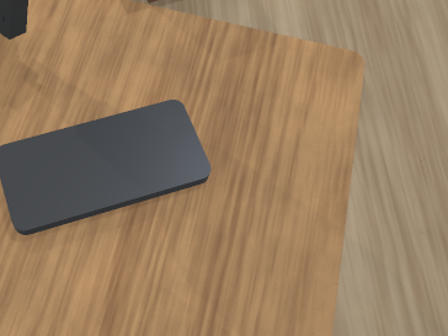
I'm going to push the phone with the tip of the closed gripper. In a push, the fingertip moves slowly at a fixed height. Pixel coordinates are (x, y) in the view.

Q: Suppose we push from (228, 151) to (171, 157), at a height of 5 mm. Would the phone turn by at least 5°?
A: No.
